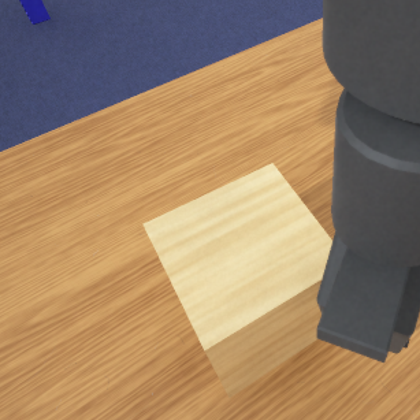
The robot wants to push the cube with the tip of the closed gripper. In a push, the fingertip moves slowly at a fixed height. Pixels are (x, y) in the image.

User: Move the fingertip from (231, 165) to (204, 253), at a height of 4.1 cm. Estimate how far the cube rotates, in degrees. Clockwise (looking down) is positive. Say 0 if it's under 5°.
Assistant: -29
